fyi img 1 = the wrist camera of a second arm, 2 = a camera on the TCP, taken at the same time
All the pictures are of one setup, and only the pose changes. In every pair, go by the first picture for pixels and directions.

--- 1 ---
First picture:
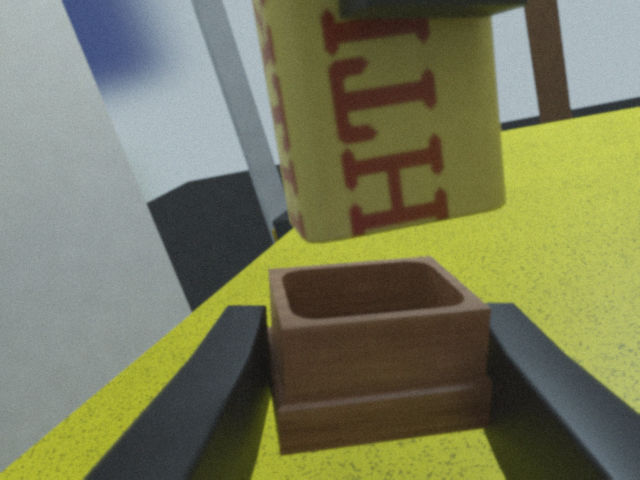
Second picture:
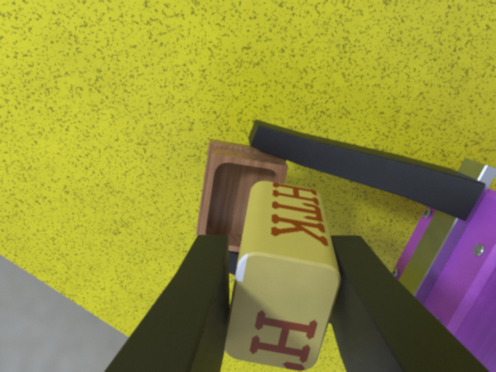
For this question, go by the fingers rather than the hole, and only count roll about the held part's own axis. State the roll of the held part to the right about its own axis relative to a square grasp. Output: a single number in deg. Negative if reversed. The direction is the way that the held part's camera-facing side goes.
-10

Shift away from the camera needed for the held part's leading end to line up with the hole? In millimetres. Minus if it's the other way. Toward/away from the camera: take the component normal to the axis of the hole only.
+11

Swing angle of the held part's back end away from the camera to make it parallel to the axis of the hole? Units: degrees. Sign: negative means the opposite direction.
-4

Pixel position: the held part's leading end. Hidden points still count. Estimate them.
(390, 215)

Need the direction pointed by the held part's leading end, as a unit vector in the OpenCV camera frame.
[0.16, 0.96, 0.22]

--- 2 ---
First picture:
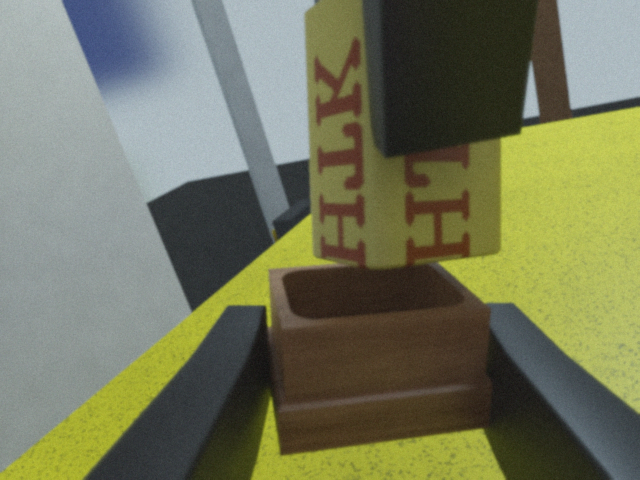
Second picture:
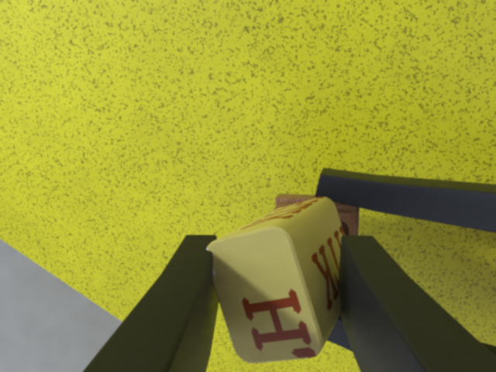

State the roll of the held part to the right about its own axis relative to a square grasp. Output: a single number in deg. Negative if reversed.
+19

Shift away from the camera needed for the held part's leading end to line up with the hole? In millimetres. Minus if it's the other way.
-2

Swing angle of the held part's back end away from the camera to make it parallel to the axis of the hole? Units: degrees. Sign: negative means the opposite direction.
-12

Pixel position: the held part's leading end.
(405, 255)

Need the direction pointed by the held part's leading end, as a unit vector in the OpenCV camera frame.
[0.04, 0.99, 0.11]

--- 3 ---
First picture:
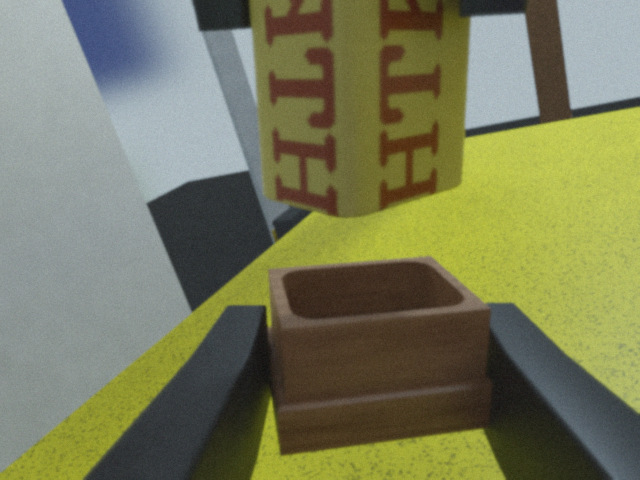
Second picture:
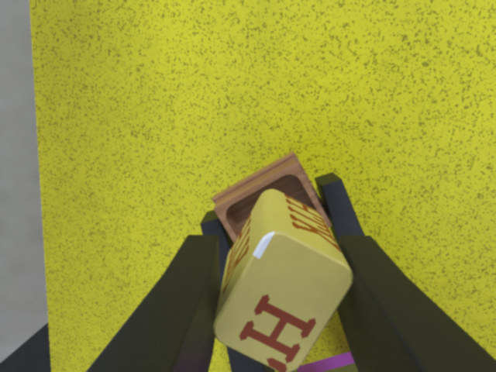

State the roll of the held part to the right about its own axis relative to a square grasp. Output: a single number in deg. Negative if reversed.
-28

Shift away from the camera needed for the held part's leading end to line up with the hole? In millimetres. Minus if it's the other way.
+3

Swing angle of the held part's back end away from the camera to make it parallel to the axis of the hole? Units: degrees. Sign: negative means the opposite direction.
+1

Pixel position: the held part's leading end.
(364, 190)

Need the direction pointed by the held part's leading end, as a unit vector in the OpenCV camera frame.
[0.04, 0.94, 0.33]

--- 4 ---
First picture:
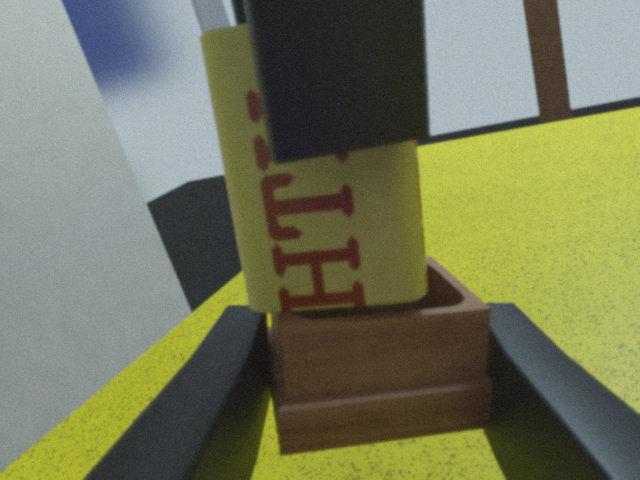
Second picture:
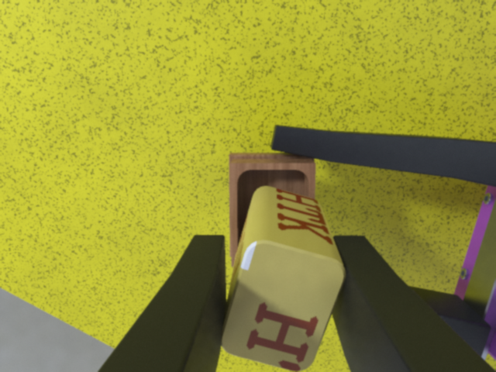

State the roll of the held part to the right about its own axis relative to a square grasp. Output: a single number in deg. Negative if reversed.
-16

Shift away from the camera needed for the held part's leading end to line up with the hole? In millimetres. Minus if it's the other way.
+3

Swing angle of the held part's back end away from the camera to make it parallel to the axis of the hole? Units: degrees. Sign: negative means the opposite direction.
0

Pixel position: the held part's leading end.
(339, 283)

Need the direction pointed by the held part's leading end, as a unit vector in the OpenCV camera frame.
[0.13, 0.95, 0.29]
